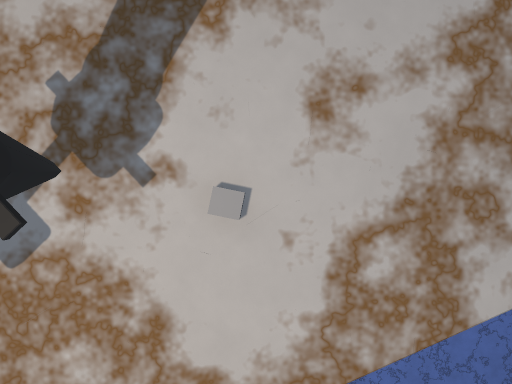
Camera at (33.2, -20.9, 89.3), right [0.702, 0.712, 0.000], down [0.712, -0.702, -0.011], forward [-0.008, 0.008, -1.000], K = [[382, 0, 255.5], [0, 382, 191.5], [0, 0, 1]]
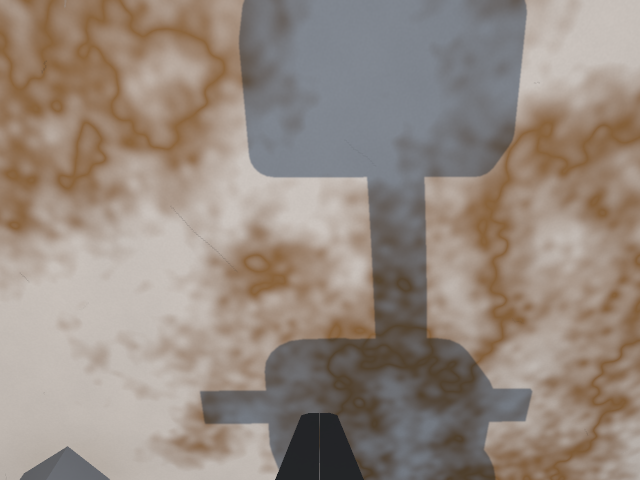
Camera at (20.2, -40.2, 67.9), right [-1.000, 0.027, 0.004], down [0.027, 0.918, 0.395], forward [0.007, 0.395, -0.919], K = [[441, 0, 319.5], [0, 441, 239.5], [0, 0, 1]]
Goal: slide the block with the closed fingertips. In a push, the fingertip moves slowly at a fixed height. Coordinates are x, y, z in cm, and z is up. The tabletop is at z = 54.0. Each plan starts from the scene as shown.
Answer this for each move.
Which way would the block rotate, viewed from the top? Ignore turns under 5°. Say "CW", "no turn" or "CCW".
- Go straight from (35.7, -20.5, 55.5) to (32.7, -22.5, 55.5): no turn
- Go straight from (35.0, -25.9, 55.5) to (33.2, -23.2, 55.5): CCW
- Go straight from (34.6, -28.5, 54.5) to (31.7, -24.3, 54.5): CW
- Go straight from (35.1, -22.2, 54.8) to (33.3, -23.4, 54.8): CW
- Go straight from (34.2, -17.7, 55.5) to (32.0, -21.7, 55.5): CCW
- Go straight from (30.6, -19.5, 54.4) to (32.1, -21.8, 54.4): CW
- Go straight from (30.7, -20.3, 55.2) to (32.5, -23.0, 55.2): CW
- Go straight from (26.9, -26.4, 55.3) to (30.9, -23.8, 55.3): no turn
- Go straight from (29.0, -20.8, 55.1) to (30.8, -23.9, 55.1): CCW
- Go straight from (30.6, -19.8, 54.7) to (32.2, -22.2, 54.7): CW
